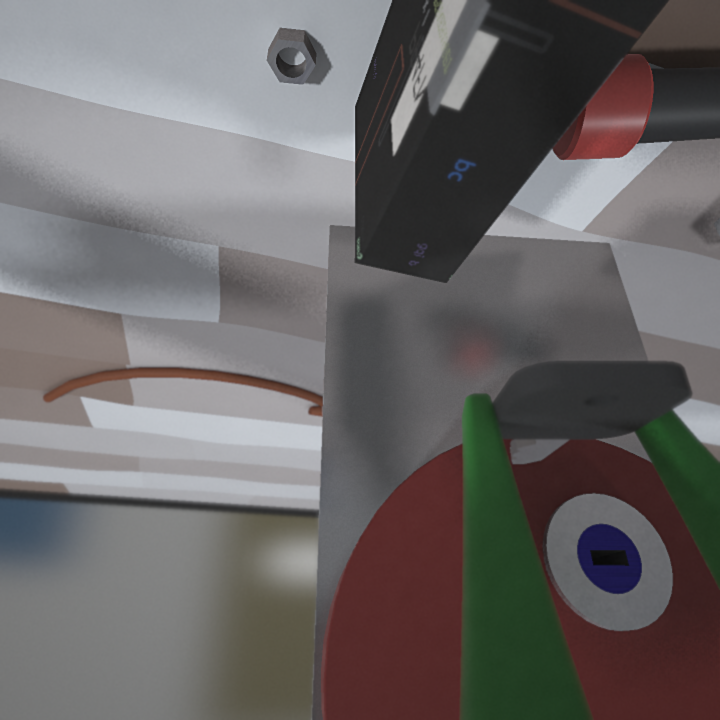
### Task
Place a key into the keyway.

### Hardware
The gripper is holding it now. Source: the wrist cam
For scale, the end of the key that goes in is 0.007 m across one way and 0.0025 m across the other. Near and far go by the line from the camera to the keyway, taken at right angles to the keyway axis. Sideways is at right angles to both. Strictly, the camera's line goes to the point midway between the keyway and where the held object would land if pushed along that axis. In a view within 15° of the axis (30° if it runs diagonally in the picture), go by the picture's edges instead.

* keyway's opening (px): (609, 557)
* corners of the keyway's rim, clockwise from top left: (589, 549), (625, 550), (629, 565), (593, 565)
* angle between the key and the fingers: 65°
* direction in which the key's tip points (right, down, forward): [0.00, 0.43, 0.90]
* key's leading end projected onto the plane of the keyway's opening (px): (501, 470)
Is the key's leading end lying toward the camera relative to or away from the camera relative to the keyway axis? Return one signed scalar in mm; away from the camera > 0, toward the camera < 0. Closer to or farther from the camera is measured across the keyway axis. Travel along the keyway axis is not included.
-10.8
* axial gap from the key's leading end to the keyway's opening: 8.8 mm
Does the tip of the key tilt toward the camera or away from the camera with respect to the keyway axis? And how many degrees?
away, 6°
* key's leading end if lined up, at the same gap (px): (635, 551)
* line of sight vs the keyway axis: 31°
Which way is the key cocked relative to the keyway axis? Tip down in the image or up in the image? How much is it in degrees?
up, 1°
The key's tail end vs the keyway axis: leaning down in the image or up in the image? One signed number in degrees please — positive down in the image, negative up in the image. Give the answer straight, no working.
1
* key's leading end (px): (517, 457)
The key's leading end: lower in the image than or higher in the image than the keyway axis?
higher
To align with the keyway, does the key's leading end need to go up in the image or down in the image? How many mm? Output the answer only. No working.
down, 23.2 mm
